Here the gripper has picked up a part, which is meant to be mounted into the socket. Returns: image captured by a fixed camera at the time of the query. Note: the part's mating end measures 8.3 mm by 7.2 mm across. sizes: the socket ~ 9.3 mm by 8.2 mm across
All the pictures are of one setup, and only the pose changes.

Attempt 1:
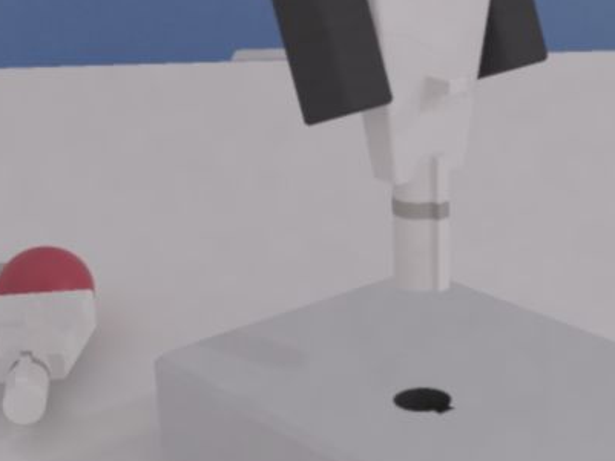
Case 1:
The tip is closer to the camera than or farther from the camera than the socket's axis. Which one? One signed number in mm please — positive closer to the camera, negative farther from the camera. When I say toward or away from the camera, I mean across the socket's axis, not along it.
0

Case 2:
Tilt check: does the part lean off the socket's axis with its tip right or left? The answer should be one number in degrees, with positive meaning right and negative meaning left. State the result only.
0

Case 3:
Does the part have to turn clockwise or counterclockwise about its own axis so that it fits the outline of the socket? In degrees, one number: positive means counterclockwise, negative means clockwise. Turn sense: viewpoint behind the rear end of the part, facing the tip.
0

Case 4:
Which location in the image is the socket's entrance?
[422, 399]

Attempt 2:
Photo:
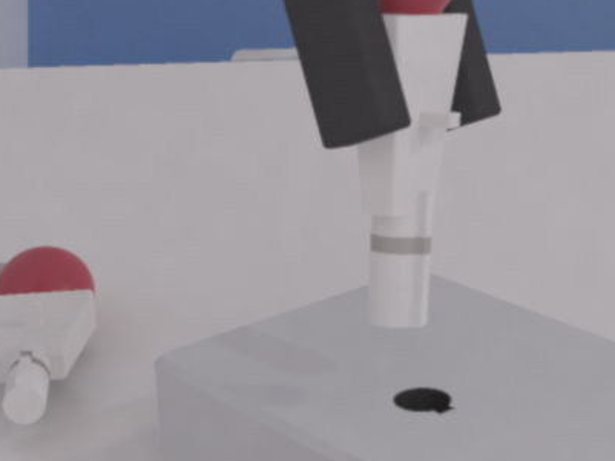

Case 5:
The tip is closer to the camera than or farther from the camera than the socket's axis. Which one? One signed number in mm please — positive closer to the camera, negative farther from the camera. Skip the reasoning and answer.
-3

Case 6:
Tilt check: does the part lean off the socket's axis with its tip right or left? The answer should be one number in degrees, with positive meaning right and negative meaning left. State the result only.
-4

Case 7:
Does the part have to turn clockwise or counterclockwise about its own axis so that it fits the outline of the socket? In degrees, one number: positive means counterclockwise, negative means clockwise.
-21

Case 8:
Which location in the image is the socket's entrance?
[422, 399]

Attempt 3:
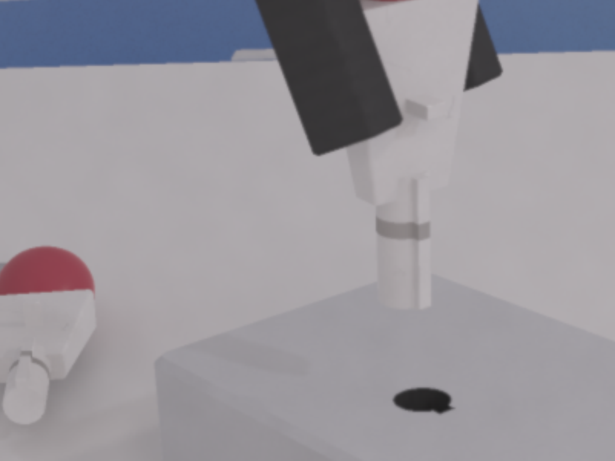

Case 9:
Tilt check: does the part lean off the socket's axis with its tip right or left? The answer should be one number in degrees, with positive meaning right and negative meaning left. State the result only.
0

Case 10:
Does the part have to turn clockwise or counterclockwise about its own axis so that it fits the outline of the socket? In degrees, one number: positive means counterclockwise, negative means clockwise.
5

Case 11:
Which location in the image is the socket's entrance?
[422, 399]

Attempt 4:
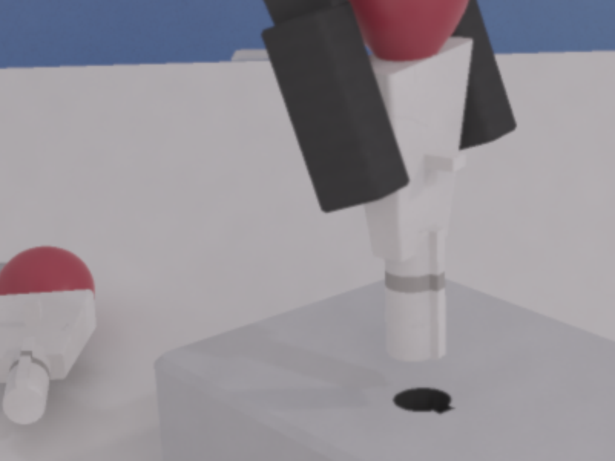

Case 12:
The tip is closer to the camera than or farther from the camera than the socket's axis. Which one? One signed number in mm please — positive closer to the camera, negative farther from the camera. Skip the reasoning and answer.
-2

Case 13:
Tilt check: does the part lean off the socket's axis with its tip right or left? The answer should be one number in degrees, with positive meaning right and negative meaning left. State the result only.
0

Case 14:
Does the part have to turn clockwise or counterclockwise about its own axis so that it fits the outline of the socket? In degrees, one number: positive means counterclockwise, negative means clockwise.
-17

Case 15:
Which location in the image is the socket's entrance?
[422, 399]

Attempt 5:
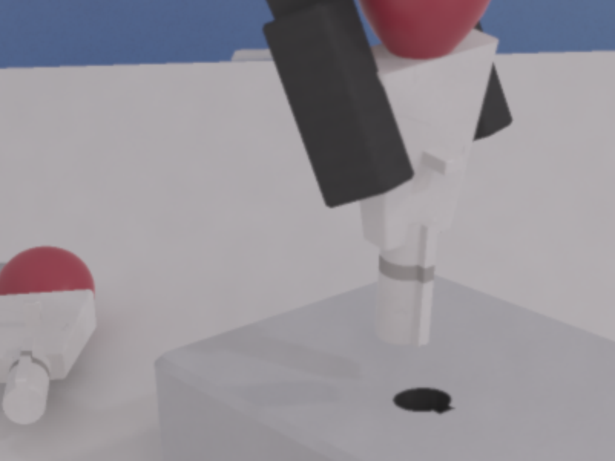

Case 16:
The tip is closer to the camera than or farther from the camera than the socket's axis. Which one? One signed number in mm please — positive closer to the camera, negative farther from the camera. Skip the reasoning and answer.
-4

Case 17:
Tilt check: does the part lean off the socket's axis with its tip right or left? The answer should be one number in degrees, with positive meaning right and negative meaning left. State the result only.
-5

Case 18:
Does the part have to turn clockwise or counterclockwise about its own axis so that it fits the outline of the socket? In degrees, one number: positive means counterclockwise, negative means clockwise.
-1

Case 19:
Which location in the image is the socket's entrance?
[422, 399]
